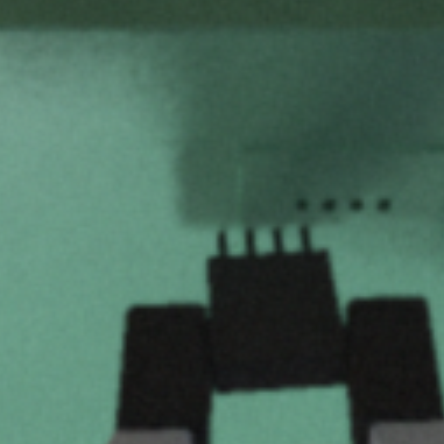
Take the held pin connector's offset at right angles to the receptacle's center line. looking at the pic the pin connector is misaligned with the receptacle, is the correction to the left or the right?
to the right
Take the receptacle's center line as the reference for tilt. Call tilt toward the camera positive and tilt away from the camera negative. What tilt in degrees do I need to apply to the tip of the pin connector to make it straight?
+3°
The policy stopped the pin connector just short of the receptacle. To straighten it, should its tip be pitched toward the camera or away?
Its tip should be pitched toward the camera.
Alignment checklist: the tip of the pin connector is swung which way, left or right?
left
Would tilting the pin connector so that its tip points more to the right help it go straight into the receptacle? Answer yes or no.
yes
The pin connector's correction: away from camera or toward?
Toward the camera.
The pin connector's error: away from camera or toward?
Away from the camera.
